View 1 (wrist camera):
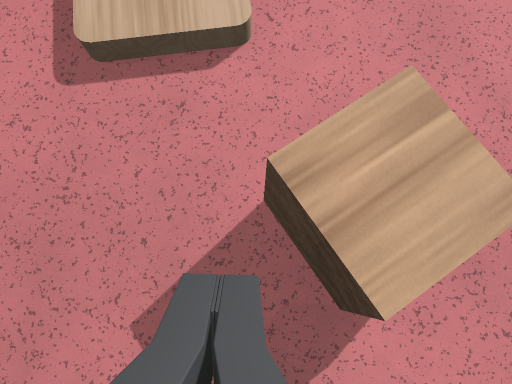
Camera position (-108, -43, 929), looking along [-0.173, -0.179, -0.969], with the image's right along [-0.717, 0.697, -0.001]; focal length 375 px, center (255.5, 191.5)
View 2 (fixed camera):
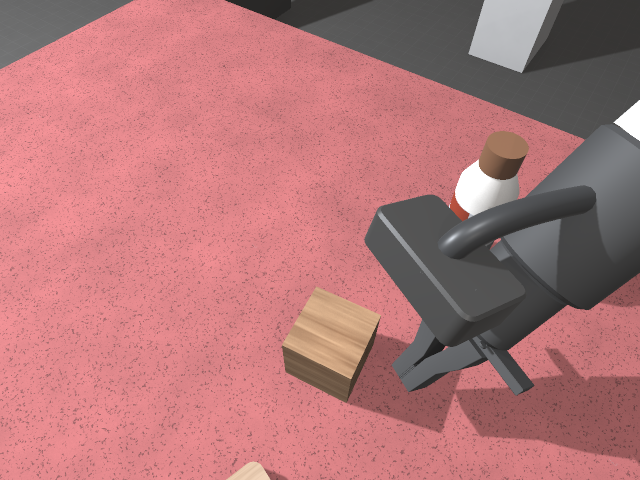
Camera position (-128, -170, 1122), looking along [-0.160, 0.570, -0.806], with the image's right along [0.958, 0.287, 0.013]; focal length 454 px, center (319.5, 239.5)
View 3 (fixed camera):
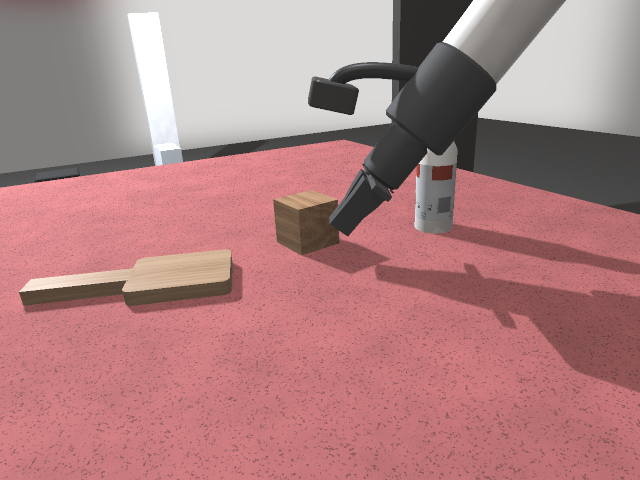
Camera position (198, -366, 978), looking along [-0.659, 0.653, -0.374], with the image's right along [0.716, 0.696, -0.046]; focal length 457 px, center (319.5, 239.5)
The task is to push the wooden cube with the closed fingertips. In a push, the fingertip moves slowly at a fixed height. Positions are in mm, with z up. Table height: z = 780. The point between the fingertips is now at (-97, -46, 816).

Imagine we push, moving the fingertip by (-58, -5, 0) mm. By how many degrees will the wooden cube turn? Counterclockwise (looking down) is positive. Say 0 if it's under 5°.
-28

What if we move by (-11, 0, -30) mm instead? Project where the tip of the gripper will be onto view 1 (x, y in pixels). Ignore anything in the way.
(250, 280)

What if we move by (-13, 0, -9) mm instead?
(254, 274)
